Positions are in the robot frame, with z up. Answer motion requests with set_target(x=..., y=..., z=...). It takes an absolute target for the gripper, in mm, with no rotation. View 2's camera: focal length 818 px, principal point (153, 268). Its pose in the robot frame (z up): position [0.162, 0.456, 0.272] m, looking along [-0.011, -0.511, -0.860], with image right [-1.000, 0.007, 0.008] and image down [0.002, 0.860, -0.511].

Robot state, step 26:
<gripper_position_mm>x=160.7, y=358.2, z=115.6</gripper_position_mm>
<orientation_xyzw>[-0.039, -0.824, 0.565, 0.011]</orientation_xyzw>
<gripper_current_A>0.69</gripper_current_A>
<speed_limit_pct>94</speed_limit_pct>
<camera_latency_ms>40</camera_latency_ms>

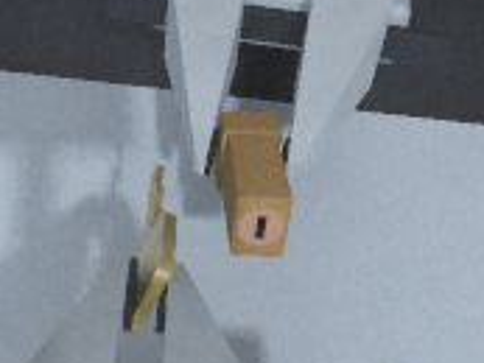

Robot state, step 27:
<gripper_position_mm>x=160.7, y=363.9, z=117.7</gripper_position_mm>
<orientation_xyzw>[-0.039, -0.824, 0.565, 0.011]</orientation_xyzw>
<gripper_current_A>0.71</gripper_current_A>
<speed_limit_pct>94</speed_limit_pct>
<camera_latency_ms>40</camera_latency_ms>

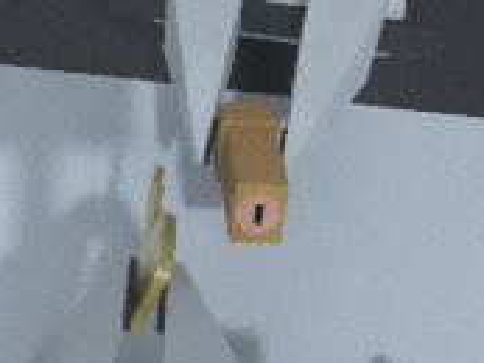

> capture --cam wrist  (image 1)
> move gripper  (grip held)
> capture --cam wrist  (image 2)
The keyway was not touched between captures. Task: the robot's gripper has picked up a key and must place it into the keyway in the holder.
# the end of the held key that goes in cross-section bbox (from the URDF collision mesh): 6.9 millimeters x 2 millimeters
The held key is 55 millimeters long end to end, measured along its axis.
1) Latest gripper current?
0.71 A
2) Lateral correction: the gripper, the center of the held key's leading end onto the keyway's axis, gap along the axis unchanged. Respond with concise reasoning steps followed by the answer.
Now at x=160.7, y=363.9, z=117.7
Move by x=-28.3, y=6.7, z=-18.3
x: 160.7 - 28.3 = 132.4
y: 363.9 + 6.7 = 370.6
z: 117.7 - 18.3 = 99.4
Answer: set_target(x=132.4, y=370.6, z=99.4)
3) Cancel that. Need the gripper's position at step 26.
x=160.7, y=358.2, z=115.6
